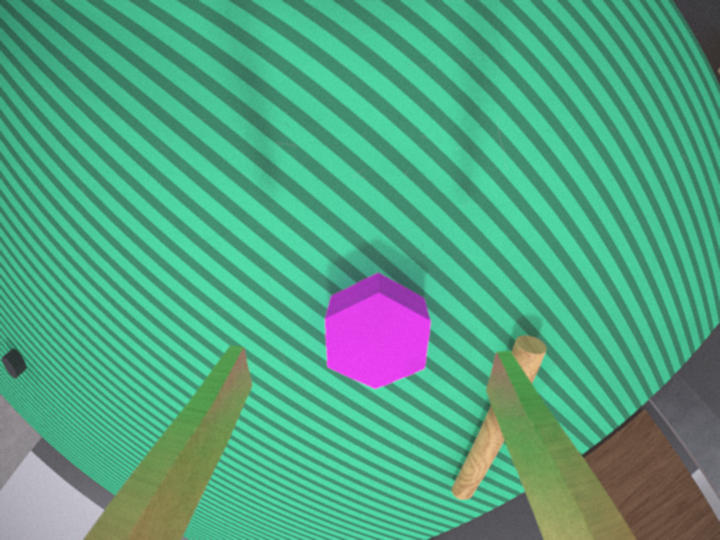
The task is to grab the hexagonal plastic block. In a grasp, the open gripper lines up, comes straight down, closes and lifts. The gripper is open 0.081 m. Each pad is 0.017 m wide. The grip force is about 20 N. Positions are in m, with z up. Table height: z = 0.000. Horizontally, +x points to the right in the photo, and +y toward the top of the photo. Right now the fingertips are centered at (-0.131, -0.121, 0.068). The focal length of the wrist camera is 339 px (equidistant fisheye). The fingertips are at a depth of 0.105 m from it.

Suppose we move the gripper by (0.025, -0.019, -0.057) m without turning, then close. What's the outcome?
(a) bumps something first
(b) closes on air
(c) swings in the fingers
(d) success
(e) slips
a

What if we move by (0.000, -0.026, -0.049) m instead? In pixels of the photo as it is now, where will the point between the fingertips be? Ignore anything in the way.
(370, 350)

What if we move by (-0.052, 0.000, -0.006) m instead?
(223, 354)

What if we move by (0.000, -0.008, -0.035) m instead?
(370, 334)

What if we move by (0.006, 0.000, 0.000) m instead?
(388, 374)

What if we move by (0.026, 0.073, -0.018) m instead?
(458, 133)

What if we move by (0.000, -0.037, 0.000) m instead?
(367, 444)

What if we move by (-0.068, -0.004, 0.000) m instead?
(183, 367)

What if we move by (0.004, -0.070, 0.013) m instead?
(376, 511)
